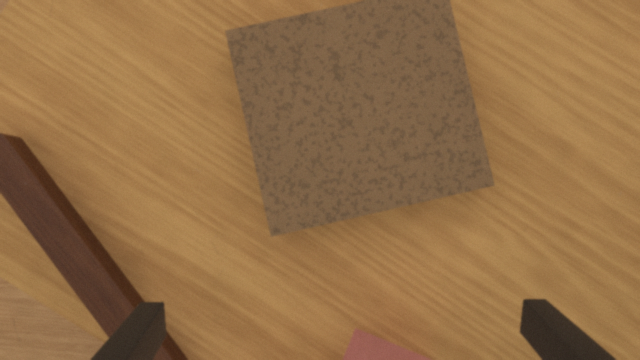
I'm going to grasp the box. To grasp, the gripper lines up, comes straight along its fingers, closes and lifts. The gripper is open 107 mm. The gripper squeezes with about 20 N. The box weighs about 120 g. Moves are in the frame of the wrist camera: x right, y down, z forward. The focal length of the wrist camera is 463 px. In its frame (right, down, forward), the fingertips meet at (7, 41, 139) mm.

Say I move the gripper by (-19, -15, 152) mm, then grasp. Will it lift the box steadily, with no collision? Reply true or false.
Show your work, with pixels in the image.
Open fingertips: (216, 222) and (387, 221)
Their height above the table: 12 mm
Way in: clear.
The fingers overlap it by 18 mm from their tips.
They meet a corner or a slope.
That's too steep for friction to hold.
Answer: false
